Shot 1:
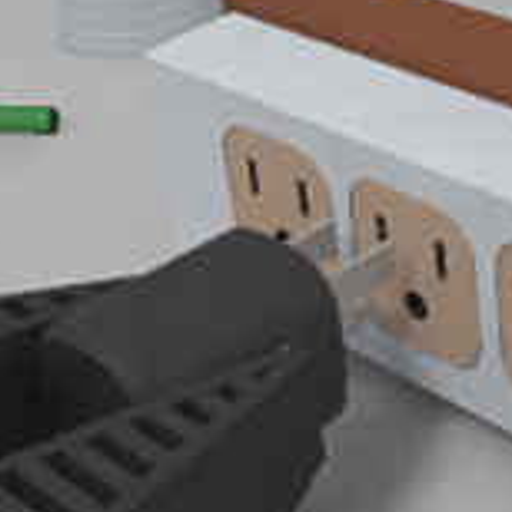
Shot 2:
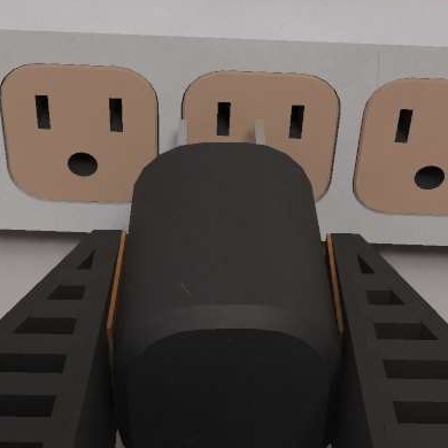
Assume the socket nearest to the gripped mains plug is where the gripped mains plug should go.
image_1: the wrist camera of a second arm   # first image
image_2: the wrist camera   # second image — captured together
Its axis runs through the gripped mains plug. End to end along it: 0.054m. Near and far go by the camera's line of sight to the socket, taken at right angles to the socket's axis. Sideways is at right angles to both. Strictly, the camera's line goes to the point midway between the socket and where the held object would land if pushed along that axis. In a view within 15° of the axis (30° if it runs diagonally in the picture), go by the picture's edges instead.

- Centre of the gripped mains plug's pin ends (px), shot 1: (366, 274)
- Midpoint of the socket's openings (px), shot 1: (413, 274)
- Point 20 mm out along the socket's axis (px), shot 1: (320, 331)
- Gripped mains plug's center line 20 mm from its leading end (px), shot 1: (275, 328)
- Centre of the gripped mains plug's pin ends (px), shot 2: (220, 158)
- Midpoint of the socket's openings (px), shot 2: (258, 144)
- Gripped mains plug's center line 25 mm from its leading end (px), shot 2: (223, 253)
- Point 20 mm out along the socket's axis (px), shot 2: (260, 217)
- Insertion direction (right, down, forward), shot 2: [0.02, -0.56, 0.83]
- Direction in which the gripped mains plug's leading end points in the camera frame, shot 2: [-0.01, -0.54, 0.84]
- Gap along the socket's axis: 3.9 mm
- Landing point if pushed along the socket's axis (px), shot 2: (220, 145)
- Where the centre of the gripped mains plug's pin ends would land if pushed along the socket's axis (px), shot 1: (384, 263)
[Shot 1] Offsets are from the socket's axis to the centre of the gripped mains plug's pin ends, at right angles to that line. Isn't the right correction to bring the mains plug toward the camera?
Yes
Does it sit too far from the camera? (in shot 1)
Yes.
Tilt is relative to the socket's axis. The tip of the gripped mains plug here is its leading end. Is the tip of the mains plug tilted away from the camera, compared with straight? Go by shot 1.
Yes
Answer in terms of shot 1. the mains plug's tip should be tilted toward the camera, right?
yes
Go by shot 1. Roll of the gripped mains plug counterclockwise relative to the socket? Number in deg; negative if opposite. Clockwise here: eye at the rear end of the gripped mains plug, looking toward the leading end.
2
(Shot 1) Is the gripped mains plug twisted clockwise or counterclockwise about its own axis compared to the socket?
Counterclockwise
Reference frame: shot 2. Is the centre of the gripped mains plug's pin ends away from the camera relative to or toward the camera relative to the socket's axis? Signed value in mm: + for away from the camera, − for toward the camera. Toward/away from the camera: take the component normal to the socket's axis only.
0.2
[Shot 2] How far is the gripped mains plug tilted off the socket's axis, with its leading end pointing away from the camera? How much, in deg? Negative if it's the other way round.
2
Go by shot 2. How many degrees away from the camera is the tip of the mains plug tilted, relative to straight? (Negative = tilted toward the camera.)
2°
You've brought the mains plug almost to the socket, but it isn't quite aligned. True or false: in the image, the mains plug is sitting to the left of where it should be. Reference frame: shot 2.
True
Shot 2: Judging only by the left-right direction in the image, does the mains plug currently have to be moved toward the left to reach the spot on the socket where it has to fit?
No
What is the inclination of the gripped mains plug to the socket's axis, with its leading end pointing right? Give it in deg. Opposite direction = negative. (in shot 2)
-2
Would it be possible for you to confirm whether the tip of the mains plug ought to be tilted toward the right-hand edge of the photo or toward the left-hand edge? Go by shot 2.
It ought to be tilted toward the right-hand edge.
